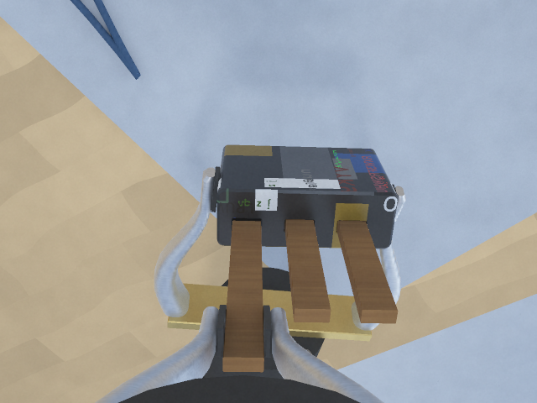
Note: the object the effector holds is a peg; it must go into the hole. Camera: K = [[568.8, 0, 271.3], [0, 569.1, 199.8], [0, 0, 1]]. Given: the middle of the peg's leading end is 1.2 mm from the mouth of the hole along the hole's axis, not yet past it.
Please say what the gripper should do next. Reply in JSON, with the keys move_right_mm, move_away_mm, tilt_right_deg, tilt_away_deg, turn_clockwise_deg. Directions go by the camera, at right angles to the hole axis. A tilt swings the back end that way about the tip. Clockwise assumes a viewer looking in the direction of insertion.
{"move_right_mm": 0.0, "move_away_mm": 0.0, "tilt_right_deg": 0, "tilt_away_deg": 0, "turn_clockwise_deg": 0}
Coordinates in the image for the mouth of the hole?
[246, 224]
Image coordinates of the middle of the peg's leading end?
[246, 226]
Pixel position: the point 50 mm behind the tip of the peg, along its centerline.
[244, 315]
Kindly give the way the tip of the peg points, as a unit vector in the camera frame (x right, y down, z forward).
[-0.03, -0.45, 0.89]
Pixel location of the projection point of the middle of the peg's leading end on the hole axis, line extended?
[246, 226]
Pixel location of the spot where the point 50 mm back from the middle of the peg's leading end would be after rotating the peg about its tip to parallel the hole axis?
[244, 315]
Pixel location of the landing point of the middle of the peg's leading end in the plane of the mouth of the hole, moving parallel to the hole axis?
[246, 224]
